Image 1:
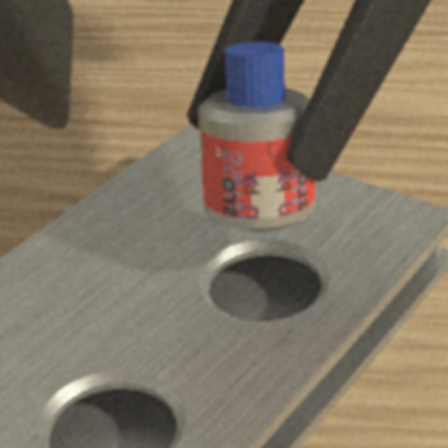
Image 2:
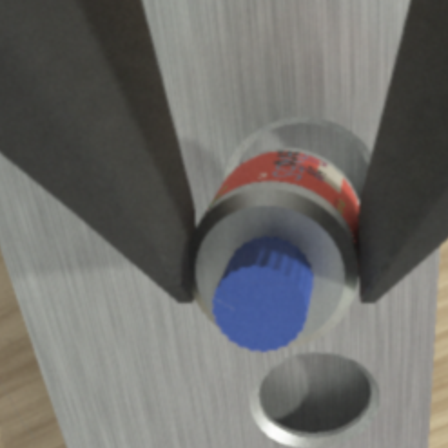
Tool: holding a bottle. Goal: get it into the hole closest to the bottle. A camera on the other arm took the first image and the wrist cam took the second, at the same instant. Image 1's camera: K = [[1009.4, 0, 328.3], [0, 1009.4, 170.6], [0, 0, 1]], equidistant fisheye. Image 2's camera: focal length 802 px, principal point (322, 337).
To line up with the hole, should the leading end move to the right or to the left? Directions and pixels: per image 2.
right
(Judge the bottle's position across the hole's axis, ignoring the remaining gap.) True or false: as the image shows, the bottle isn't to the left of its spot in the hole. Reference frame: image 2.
False
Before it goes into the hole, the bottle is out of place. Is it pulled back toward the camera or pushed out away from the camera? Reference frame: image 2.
Pulled back
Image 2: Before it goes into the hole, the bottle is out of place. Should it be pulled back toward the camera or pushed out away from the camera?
Pushed out
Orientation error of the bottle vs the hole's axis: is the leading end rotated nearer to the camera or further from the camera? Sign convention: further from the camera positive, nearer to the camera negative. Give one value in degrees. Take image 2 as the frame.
+10.5
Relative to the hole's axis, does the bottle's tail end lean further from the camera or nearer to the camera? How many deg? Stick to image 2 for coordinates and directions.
nearer, 10.5 deg
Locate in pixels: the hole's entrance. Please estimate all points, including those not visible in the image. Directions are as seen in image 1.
(264, 278)
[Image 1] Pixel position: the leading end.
(259, 213)
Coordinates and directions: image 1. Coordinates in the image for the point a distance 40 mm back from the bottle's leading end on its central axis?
(255, 52)
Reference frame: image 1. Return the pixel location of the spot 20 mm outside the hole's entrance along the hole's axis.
(259, 212)
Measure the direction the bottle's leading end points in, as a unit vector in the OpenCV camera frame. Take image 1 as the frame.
[0.01, 0.94, 0.35]
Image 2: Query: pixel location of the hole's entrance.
(302, 192)
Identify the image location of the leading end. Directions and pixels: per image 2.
(289, 217)
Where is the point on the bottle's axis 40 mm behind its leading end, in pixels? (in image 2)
(260, 307)
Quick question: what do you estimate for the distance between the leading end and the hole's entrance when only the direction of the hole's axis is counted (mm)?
16.7 mm
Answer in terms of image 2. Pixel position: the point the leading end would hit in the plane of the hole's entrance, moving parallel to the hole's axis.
(288, 177)
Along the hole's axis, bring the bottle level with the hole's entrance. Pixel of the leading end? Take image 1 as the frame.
(263, 267)
